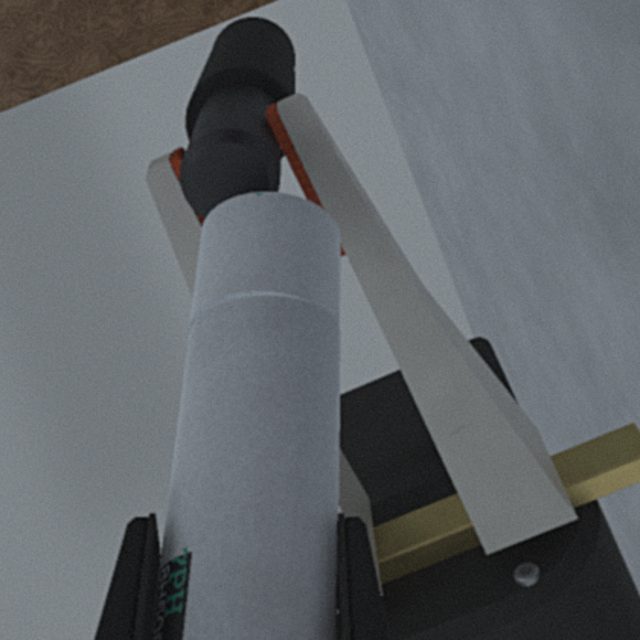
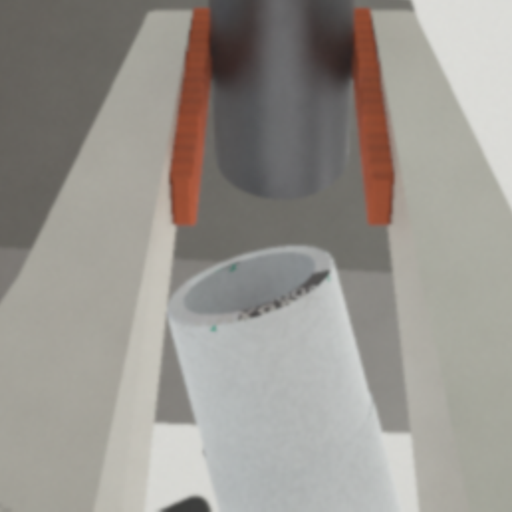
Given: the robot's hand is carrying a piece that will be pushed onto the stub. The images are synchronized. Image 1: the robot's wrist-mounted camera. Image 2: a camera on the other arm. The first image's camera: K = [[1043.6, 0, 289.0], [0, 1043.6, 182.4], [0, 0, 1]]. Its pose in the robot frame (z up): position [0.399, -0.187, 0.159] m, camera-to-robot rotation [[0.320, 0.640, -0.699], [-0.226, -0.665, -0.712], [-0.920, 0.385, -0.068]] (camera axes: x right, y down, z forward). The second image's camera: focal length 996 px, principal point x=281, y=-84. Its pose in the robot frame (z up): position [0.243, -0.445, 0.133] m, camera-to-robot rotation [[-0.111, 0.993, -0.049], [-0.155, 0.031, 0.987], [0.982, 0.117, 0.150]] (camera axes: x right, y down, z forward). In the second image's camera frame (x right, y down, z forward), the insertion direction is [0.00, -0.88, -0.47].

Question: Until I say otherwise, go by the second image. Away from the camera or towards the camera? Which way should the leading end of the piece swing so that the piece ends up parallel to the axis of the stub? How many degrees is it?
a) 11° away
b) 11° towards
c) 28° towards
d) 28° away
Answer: c
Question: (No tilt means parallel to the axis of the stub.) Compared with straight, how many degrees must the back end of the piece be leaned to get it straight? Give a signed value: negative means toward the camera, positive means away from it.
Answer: +28°
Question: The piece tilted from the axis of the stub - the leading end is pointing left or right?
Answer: left
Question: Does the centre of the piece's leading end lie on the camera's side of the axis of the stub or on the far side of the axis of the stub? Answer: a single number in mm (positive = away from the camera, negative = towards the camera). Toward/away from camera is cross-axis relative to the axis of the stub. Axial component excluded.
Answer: -8.3
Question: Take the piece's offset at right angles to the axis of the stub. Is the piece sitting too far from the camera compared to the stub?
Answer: No
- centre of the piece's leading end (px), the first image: x=271, y=237
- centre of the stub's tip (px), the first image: x=229, y=180
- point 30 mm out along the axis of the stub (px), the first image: x=218, y=238
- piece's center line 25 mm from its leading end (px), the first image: x=262, y=368
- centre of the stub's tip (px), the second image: x=281, y=162
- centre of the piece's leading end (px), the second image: x=249, y=281
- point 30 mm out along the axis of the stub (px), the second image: x=281, y=318
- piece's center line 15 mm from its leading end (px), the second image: x=278, y=390
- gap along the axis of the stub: 13.0 mm
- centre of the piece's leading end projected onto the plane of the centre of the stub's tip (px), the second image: x=248, y=208
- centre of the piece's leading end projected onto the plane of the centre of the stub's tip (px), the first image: x=272, y=212
